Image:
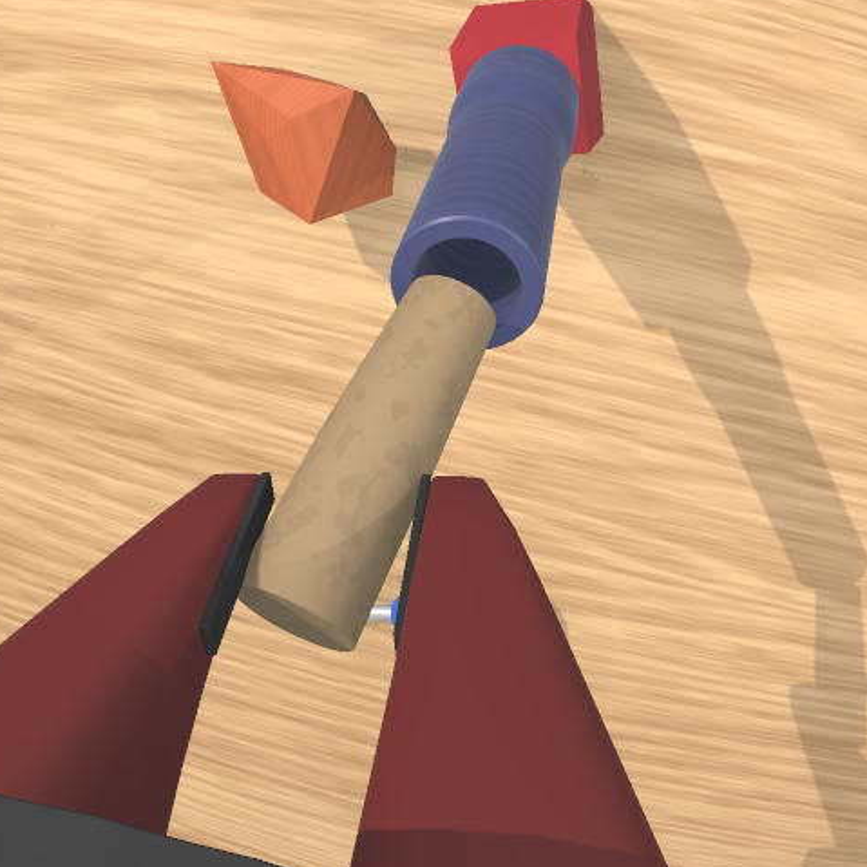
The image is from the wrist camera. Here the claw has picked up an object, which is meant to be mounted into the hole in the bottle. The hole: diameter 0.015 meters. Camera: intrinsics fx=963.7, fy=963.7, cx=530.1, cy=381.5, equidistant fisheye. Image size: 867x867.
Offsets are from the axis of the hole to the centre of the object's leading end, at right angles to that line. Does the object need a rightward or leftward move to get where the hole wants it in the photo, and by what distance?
Rightward, 1 mm

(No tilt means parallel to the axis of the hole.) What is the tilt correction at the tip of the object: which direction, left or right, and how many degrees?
Left, 10°

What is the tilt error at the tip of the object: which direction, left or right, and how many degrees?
Right, 10°

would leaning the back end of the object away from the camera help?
no
